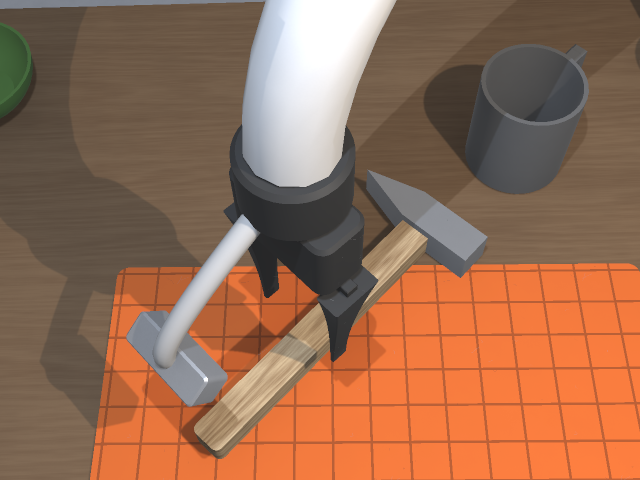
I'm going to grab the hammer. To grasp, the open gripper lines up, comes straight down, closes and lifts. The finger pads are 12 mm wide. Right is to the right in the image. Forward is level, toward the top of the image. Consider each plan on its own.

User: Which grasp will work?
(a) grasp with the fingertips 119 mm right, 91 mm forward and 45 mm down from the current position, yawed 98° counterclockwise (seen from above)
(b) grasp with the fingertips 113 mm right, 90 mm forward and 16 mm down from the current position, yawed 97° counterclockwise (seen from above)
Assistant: (a)

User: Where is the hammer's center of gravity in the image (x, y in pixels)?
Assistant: (416, 237)

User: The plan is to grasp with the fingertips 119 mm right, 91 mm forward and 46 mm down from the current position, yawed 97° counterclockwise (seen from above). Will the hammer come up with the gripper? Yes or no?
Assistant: Yes
